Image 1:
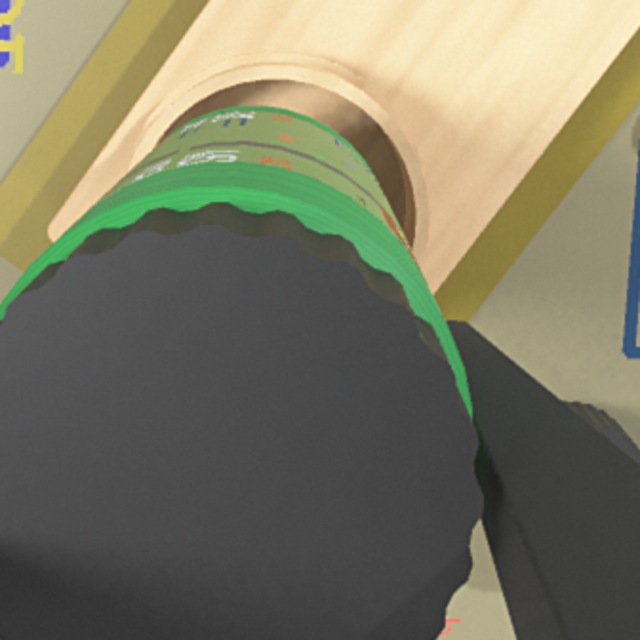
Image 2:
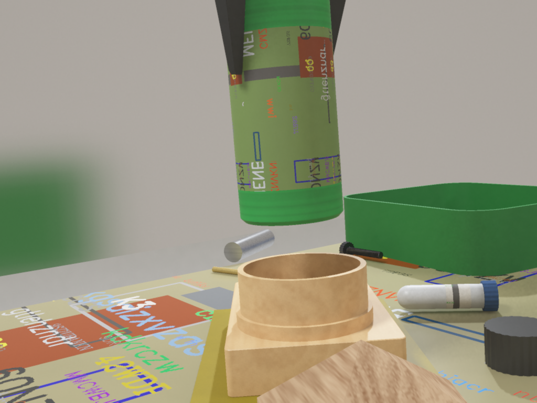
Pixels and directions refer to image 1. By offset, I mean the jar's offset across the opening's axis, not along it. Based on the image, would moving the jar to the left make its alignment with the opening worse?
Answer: Yes
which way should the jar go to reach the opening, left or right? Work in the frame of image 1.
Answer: right
